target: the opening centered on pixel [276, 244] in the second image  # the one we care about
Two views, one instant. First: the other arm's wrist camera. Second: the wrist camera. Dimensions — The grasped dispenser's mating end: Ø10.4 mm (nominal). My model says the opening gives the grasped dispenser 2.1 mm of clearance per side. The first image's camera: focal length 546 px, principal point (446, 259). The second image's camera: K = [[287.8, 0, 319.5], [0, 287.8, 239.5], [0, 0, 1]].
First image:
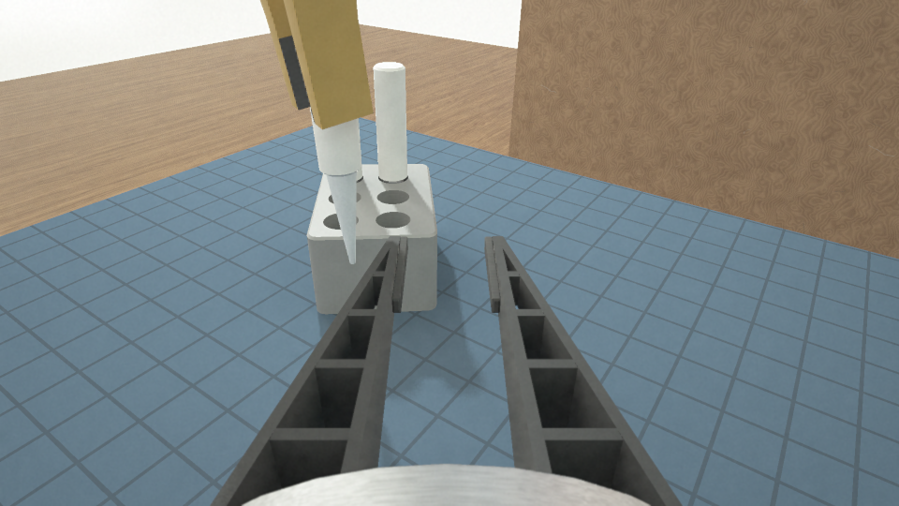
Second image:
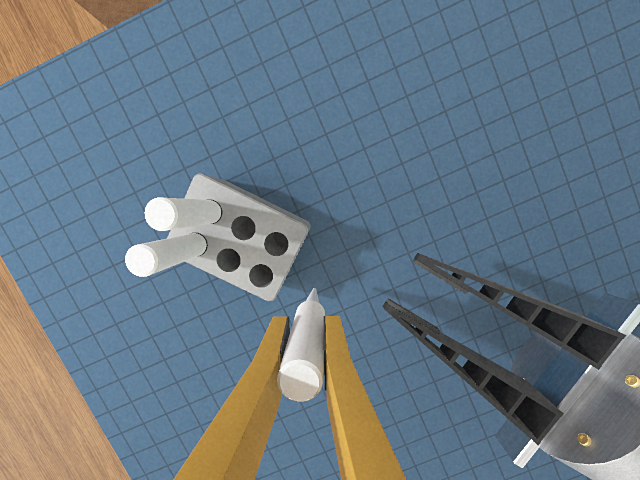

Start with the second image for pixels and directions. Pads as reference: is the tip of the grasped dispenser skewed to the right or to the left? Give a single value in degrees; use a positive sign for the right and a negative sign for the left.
1

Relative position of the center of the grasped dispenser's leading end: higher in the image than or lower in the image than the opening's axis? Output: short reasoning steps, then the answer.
Tip at (314, 289), opening at (276, 244)
Gap along the axis ≈ 0.2 mm
Pushed straight in, it lands at (314, 289)
Its miss has a component of 45.2 px toward the bottom of the picture
Scale that way ≈ 1.62 px/mm
Offset = 45.2 / 1.62 = 27.9 mm
Answer: Lower

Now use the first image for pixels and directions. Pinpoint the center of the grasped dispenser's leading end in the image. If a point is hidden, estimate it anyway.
(352, 262)

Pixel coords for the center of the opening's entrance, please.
(393, 219)

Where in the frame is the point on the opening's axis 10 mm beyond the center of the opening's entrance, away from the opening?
(392, 198)

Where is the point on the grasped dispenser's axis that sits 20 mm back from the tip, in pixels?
(346, 214)

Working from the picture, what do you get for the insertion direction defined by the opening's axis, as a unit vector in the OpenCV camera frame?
[-0.02, 0.84, 0.54]

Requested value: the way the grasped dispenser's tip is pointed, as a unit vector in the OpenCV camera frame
[0.02, 0.85, 0.53]

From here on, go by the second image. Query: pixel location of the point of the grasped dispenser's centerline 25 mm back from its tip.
(312, 304)

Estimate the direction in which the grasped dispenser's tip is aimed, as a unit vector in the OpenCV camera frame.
[0.03, -0.14, 0.99]

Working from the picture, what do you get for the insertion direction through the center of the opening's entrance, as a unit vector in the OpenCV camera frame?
[0.01, -0.12, 0.99]

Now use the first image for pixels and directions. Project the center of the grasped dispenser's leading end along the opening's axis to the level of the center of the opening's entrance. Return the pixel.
(352, 263)
